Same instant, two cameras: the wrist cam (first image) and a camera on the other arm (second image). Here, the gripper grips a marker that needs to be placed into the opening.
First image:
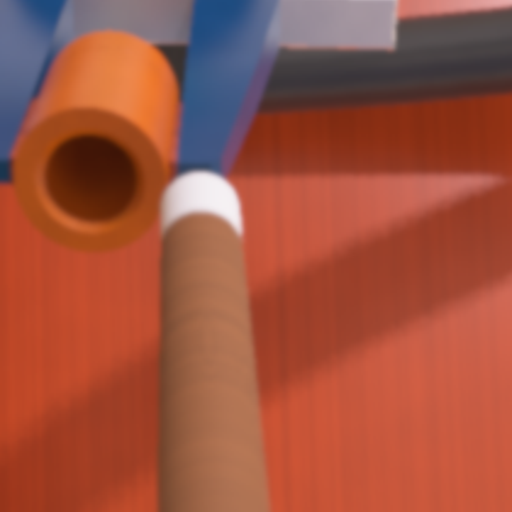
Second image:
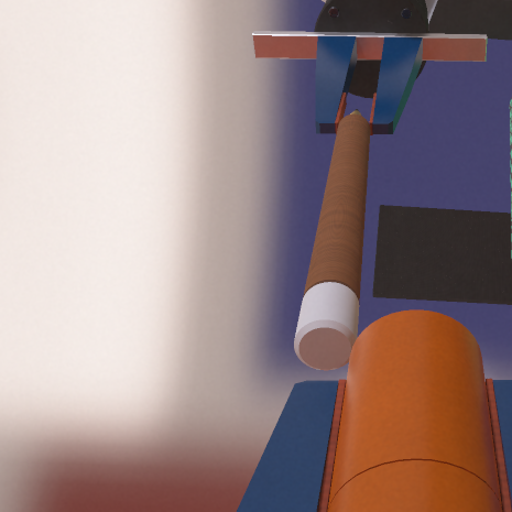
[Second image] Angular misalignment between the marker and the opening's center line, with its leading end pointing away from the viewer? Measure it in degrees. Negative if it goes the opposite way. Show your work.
Leading end at (325, 348)
50 mm back along its center line: (341, 226)
If it were straight, that would be at (350, 222)
The difference has a component of 4.2 px away from the viewer
At about 3.51 px/mm, that's 4.2 / 3.51 = 1.2 mm
Its back end leans asin(1.2 / 50) = 1° that way, so its leading end points toward the viewer
=> -1

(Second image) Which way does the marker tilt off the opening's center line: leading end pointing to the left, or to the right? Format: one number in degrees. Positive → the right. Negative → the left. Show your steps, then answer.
Leading end at (325, 348)
50 mm back along its center line: (341, 226)
If it were straight, that would be at (350, 222)
The difference has a component of 8.5 px to the left
At about 4.01 px/mm, that's 8.5 / 4.01 = 2.1 mm
Its back end leans asin(2.1 / 50) = 2° that way, so its leading end points to the right
=> 2

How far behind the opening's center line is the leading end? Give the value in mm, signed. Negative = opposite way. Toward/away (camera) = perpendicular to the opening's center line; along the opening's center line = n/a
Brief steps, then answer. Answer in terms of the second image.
The second image: leading end at (325, 348), opening at (416, 364)
The first image: leading end at (199, 207), opening at (90, 181)
Let g be the gap along the axis, d the offset away from the second image's camera, and s the offset to the right in the second image
s ≈ -16.5 mm
In the second image it looks 2.9 mm out along the axis: 0.64 g - 0.77 d - 0.08 s = 2.9
In the first image it looks -0.8 mm out along the axis: 0.36 g + 0.86 d + 0.35 s = -0.8
Solving: g = 6.3 mm, d = 3.2 mm
=> 3.2
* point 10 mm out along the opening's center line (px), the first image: (83, 206)
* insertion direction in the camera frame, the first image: [-0.03, -0.51, 0.86]
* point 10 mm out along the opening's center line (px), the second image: (416, 329)
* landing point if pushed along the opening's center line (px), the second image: (320, 370)
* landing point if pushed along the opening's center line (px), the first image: (200, 192)

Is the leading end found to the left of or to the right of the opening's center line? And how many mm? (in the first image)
right, 16.7 mm

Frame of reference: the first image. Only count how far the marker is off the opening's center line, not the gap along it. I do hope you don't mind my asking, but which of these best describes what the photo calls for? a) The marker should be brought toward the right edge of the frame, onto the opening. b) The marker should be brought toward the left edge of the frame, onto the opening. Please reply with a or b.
b

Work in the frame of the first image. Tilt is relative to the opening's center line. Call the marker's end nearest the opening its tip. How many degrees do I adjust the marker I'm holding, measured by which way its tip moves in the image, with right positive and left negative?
3°

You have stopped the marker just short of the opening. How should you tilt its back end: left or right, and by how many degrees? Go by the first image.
Left, 3°
